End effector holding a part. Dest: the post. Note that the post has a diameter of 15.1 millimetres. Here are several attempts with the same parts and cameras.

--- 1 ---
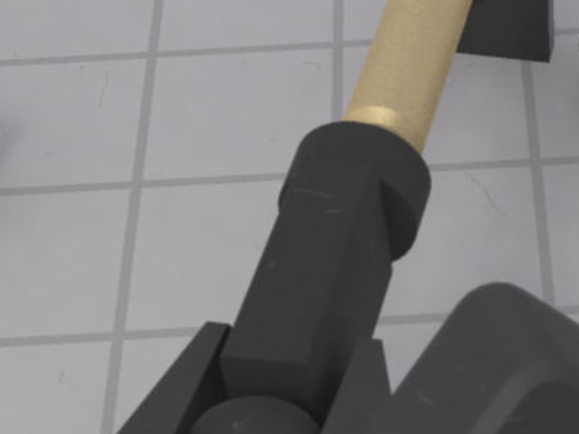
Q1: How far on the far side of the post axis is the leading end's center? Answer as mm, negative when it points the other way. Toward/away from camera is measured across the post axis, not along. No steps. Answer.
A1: -11.6

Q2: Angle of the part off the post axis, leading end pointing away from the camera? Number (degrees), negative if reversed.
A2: 0.0

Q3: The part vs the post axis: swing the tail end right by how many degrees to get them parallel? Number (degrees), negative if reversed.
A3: 0.0
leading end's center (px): (363, 171)
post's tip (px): (379, 146)

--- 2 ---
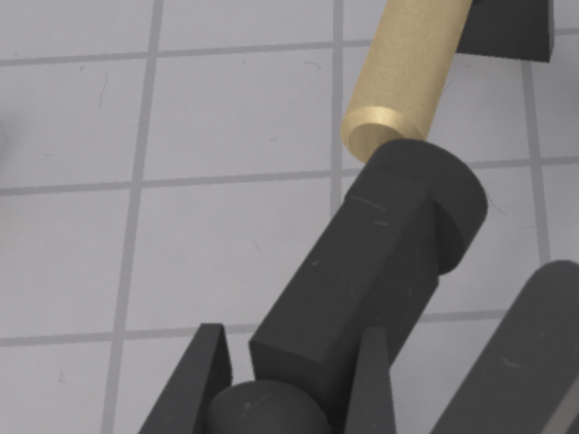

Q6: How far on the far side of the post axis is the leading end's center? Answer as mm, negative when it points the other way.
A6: 3.3

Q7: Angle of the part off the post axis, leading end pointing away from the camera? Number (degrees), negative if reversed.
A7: -3.6

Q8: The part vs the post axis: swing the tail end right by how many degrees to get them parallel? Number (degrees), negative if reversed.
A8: 11.2
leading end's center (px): (428, 187)
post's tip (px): (379, 146)

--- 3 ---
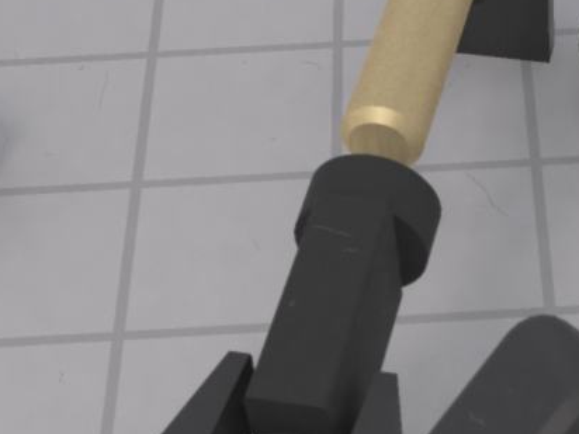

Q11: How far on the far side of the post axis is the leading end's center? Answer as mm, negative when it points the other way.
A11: -0.8

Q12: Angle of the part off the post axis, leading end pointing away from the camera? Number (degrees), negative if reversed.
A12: -3.6

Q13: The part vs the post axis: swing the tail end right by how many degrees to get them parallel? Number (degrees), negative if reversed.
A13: -1.0
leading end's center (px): (376, 198)
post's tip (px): (379, 146)

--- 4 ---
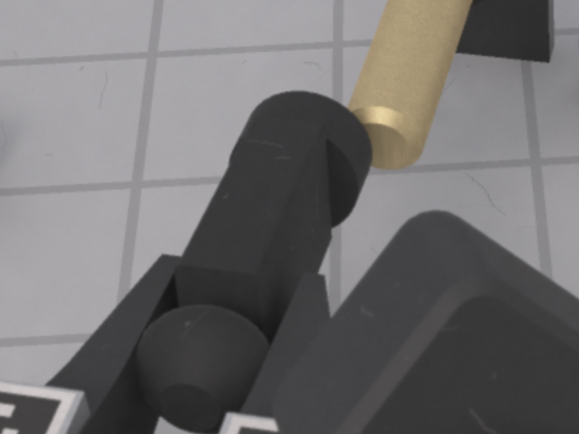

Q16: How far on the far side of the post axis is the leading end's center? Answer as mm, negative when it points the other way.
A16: 3.8

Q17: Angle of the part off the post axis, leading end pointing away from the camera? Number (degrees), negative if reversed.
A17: 8.5
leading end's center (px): (309, 144)
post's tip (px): (379, 146)

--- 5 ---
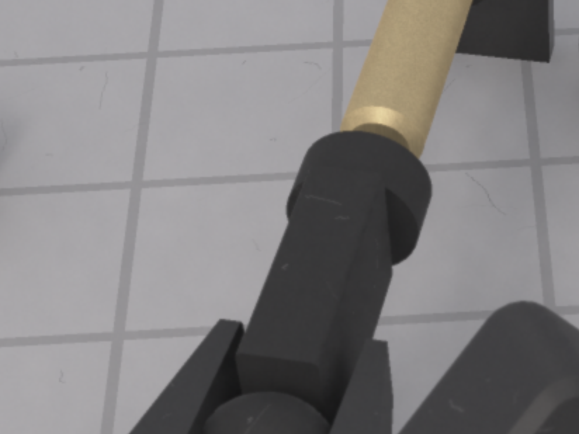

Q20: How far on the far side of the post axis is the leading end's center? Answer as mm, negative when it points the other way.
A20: 0.0

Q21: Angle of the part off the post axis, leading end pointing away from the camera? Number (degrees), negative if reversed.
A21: 0.0

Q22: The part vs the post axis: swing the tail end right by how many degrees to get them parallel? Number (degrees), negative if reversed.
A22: 0.0
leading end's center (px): (367, 178)
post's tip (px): (379, 146)

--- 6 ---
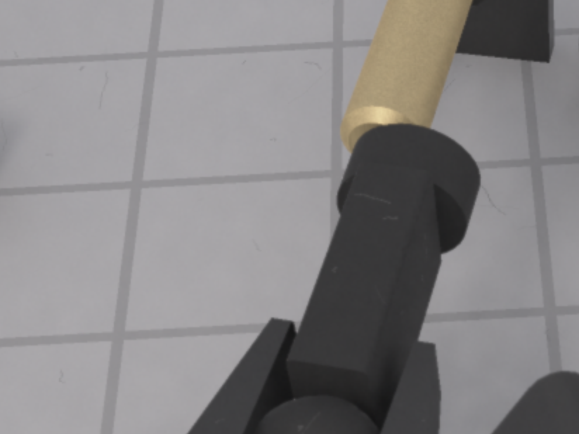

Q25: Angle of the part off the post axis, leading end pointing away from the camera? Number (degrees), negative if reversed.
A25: -5.3

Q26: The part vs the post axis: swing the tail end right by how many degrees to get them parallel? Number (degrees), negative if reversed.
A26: 0.2
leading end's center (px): (417, 167)
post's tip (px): (379, 146)

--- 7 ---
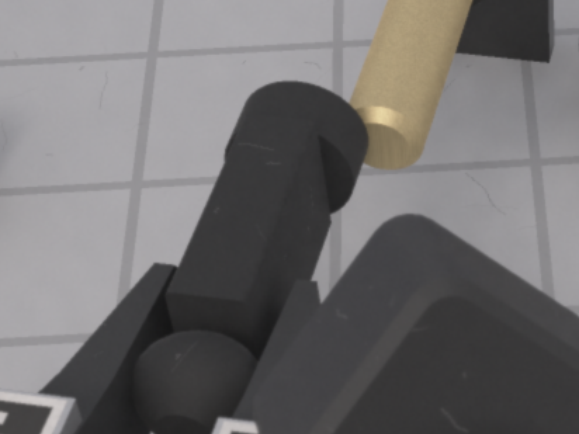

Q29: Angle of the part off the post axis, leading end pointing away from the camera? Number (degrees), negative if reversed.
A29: 0.0

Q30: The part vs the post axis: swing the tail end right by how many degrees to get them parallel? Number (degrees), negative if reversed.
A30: 0.0
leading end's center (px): (305, 129)
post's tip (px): (379, 146)

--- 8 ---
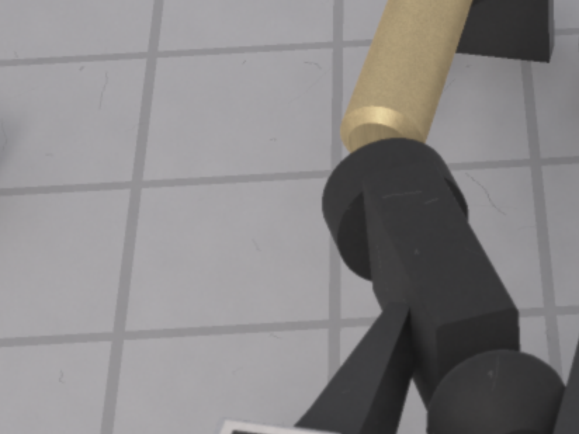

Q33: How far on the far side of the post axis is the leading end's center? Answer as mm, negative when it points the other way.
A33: 0.7

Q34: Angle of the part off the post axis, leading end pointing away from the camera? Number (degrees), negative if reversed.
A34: 18.8

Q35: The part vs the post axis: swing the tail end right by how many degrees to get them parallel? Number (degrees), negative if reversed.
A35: -25.7
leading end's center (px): (386, 193)
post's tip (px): (379, 146)
